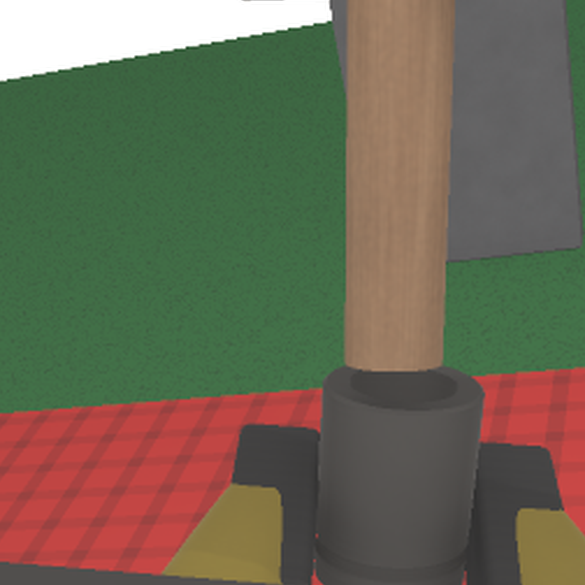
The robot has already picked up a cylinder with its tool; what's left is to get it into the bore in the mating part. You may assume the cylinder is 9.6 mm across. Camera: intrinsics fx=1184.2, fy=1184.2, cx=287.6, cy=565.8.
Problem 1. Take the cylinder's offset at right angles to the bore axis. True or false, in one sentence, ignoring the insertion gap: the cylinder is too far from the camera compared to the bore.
False, it is not too far from the camera.
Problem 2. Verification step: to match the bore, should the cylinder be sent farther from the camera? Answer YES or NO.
YES
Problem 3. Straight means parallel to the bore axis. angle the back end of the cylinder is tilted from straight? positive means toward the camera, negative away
-8°
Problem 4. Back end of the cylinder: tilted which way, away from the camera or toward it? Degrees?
Away from the camera, 8°
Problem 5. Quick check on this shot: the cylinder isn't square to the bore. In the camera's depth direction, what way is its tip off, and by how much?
Toward the camera, 8°
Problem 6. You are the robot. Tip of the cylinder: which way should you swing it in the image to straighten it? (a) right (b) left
b
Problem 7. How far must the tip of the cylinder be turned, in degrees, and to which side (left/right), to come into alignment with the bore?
3 degrees, left
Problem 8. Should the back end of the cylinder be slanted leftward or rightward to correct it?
It should be slanted rightward.
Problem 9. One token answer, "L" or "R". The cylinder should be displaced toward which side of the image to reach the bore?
R
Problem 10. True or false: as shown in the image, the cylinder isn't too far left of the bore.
False
